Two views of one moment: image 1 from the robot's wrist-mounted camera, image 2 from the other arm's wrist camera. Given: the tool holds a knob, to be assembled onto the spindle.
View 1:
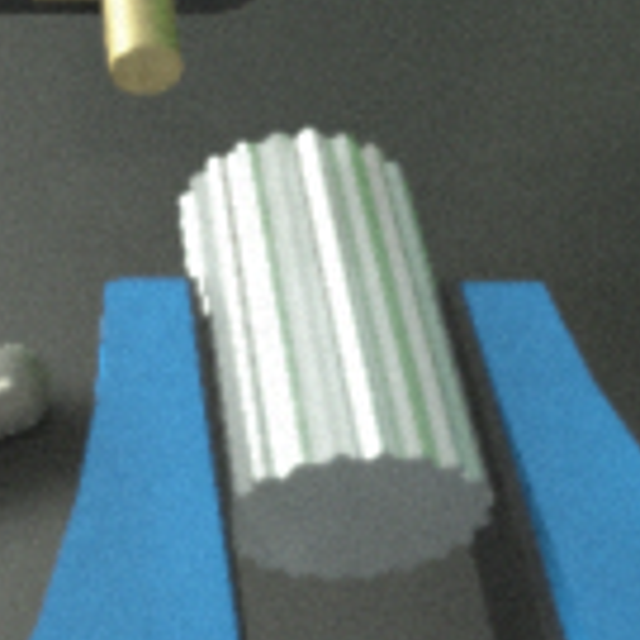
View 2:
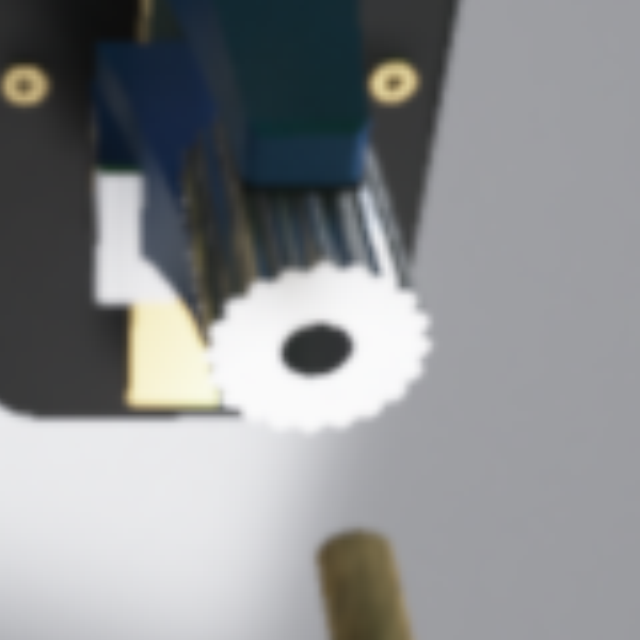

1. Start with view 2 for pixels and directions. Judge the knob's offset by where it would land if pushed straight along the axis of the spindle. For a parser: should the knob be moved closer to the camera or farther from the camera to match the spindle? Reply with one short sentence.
It should be moved farther from the camera.
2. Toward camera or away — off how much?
10 mm toward the camera.
